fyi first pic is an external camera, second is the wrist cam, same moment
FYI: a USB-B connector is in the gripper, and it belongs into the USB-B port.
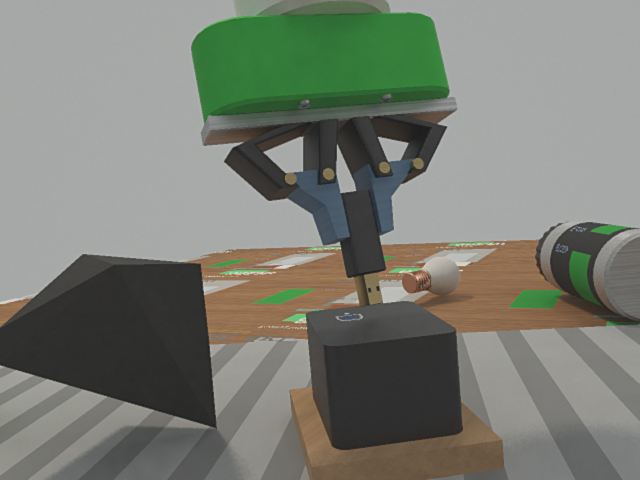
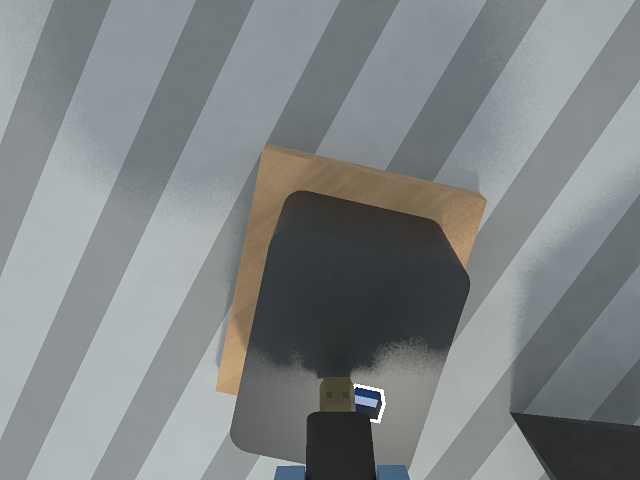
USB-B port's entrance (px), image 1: [350, 317]
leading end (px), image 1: [372, 304]
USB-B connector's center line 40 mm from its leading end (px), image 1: [352, 204]
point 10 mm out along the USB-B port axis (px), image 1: [348, 292]
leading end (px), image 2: [336, 387]
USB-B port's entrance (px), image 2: [364, 402]
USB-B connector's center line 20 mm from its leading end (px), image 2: [339, 460]
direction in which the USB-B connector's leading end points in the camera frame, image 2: [0.00, -0.52, 0.85]
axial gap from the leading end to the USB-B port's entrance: 5.3 mm
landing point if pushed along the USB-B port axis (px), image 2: [336, 375]
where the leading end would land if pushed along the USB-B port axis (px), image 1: [374, 318]
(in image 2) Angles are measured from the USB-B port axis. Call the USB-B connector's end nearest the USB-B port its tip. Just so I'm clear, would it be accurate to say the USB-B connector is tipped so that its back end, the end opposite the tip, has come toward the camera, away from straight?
No
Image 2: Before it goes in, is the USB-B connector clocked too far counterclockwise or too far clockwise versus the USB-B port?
counterclockwise
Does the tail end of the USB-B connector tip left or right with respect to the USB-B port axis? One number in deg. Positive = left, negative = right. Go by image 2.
-1
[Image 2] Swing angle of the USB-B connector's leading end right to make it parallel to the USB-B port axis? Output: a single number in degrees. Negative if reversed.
1
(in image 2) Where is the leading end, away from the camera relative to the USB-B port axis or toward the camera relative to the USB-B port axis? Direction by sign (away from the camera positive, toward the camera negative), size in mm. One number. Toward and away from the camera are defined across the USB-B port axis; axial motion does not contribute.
-7.9
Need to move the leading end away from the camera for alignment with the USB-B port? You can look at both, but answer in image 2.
yes
